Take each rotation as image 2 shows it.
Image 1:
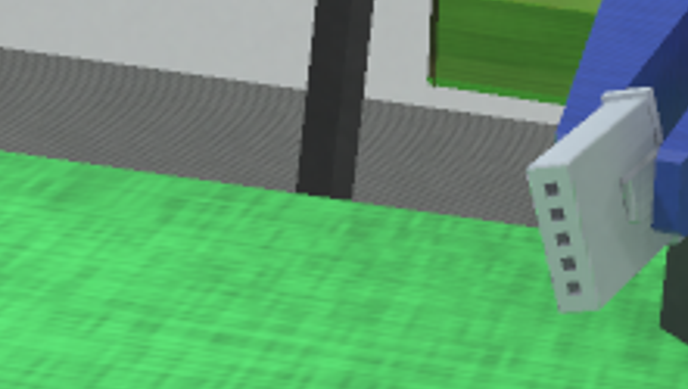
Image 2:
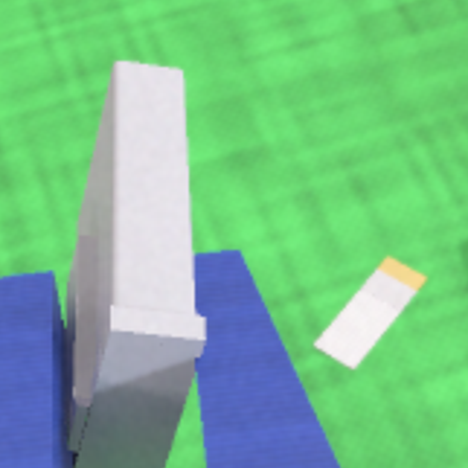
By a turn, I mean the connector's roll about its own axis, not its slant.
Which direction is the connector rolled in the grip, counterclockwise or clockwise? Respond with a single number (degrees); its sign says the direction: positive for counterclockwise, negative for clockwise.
-16.4
